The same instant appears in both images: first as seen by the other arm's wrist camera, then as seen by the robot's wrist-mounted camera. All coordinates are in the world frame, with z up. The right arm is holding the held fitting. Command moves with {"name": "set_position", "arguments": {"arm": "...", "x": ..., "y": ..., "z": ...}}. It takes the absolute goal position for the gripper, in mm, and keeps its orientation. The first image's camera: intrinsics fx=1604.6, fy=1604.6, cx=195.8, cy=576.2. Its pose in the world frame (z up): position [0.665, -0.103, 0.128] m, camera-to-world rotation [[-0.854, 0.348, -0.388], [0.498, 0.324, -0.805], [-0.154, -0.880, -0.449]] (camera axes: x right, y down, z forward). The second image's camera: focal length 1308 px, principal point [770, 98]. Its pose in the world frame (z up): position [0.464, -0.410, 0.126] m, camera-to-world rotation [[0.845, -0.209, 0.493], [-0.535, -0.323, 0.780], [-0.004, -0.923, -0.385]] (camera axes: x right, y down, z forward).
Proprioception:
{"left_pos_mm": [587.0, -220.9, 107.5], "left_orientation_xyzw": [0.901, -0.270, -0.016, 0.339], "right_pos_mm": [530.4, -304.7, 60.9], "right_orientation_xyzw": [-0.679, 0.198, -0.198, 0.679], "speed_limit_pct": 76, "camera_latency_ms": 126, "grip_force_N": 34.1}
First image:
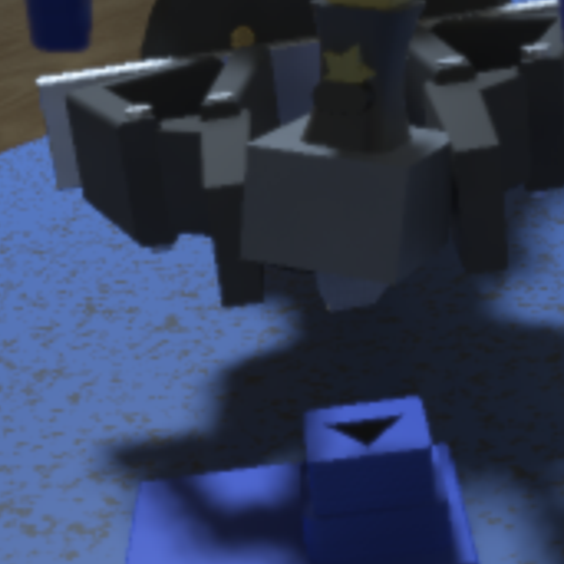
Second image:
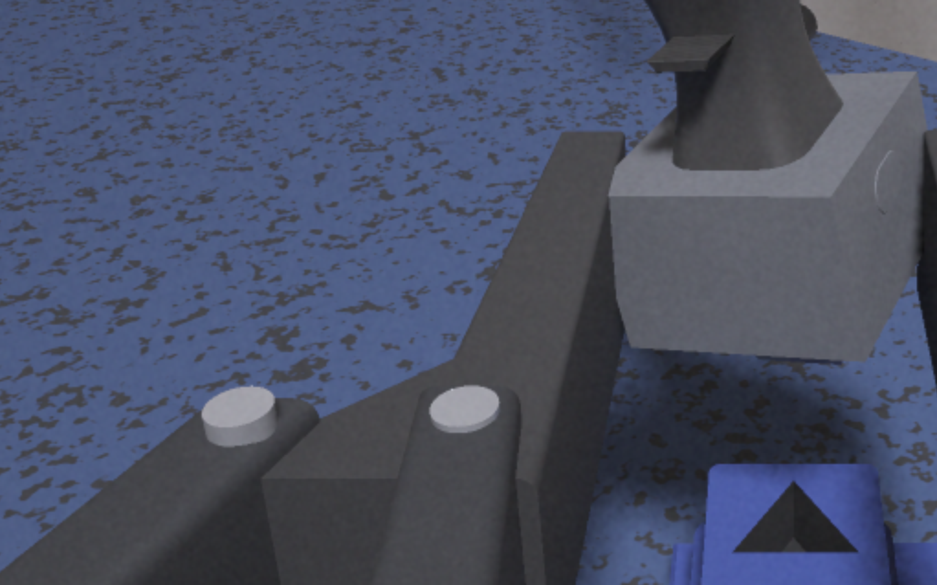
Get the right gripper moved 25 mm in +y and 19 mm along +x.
{"name": "set_position", "arguments": {"arm": "right", "x": 549.4, "y": -279.7, "z": 60.9}}

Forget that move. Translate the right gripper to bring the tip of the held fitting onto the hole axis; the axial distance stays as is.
{"name": "set_position", "arguments": {"arm": "right", "x": 528.3, "y": -305.3, "z": 60.9}}
